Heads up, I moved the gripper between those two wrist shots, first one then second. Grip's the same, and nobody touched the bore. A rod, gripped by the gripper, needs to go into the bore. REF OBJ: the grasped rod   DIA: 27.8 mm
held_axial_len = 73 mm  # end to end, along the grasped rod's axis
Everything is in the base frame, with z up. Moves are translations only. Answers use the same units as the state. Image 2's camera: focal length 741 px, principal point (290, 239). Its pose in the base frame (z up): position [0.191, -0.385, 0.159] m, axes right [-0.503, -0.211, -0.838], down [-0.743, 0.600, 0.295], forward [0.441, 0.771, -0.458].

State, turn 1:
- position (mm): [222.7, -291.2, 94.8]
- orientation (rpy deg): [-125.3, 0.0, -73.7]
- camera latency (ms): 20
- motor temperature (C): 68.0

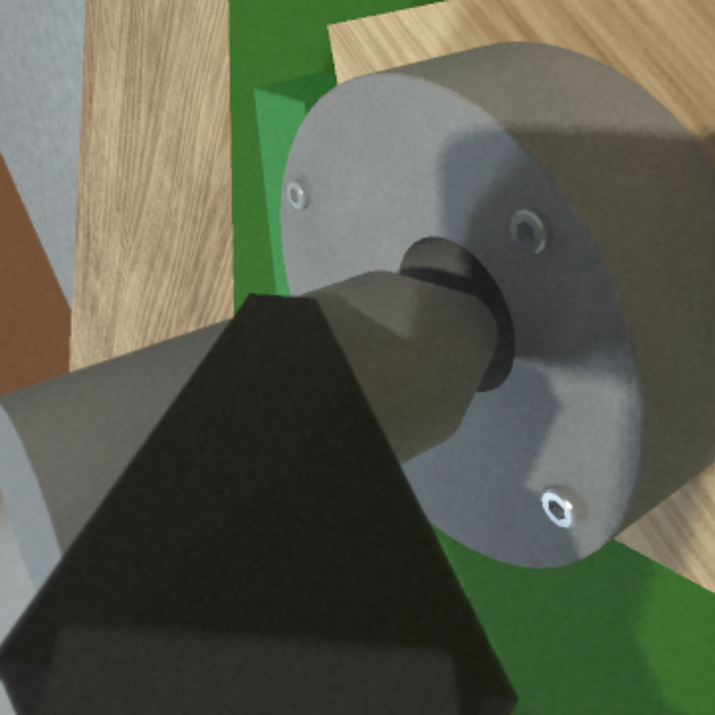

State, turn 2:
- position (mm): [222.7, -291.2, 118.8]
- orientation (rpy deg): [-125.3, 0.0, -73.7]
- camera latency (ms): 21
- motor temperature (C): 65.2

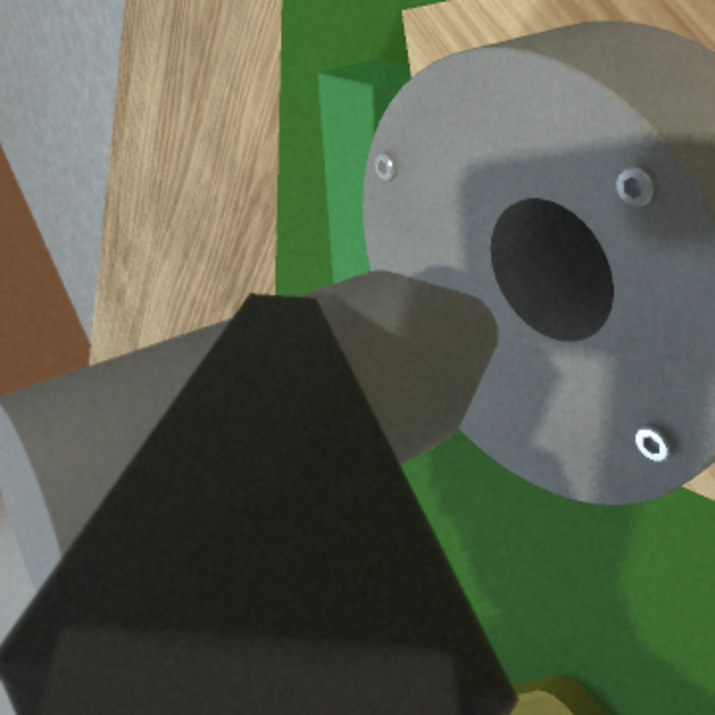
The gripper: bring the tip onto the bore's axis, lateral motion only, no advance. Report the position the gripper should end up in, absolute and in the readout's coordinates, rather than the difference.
[227.0, -287.8, 118.8]
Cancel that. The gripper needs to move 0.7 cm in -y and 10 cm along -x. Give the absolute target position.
[122.7, -298.2, 118.8]
